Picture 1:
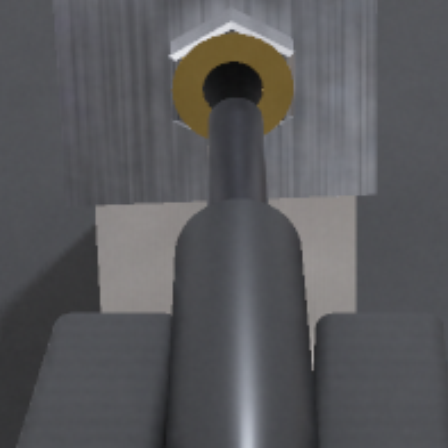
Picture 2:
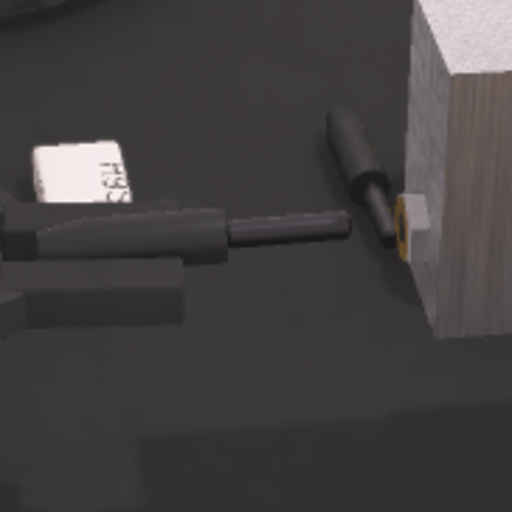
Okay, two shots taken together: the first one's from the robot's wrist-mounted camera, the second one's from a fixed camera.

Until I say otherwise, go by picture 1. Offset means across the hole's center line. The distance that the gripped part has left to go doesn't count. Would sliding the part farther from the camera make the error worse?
No
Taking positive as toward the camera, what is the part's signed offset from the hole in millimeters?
+1.2 mm
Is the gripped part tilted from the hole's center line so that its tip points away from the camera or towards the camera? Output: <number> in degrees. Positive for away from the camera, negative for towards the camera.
-1
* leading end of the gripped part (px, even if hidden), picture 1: (235, 118)
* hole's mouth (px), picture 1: (233, 88)
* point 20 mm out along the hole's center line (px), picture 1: (235, 221)
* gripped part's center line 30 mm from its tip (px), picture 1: (241, 374)
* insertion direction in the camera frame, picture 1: [-0.08, -0.31, 0.95]
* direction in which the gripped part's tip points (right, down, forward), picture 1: [-0.08, -0.33, 0.94]
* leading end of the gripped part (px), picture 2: (350, 225)
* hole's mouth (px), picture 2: (401, 228)
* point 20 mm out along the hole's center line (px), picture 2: (262, 237)
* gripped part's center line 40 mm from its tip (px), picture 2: (67, 247)
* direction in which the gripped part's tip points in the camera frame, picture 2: [0.99, -0.07, 0.15]
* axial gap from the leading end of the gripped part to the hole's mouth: 7.5 mm
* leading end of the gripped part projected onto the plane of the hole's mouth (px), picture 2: (402, 221)
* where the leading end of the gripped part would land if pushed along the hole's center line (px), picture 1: (234, 74)
